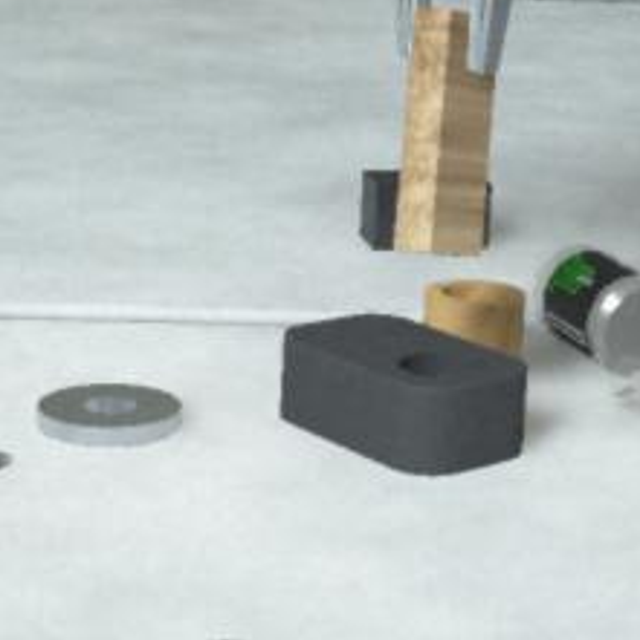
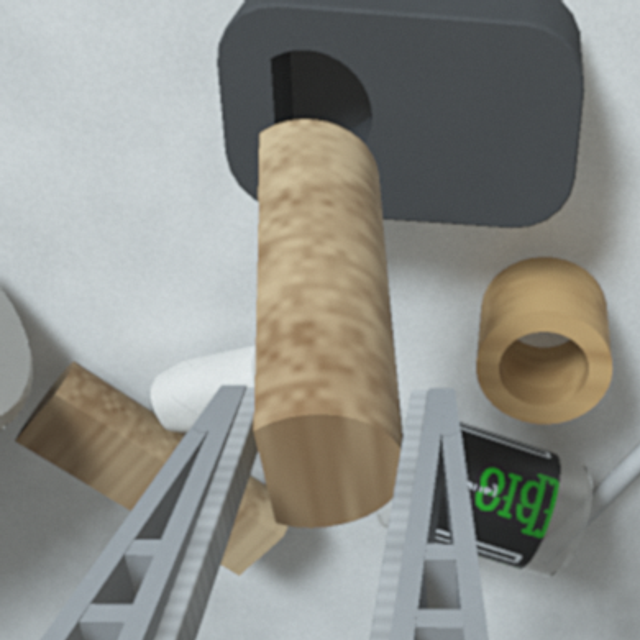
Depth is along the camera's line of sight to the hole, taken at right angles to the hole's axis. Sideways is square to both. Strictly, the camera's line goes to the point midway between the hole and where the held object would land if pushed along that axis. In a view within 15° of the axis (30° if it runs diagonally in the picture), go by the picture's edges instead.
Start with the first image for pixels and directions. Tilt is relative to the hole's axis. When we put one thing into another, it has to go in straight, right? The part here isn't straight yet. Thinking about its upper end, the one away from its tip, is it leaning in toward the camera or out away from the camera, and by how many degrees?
Out away from the camera, 15 degrees.
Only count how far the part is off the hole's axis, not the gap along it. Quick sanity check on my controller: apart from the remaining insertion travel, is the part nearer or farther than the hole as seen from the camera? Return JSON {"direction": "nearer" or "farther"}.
{"direction": "farther"}
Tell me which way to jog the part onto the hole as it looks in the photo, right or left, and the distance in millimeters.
Right, 2.7 millimeters
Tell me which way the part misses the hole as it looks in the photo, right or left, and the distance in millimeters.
Left, 2.7 millimeters
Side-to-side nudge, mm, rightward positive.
2.7 mm
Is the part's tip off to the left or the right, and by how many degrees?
The left, 2°
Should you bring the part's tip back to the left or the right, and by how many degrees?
The right, 2°
